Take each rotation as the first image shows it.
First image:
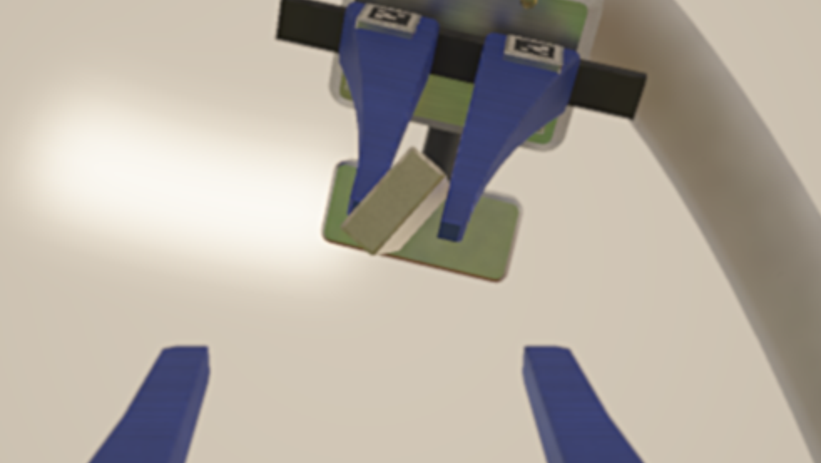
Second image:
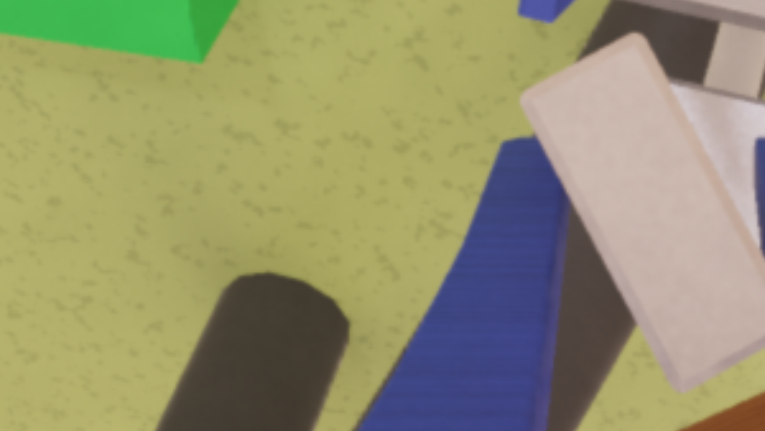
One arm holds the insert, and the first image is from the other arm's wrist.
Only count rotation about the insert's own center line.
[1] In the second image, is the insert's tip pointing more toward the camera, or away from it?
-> away
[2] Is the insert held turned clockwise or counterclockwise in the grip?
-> clockwise
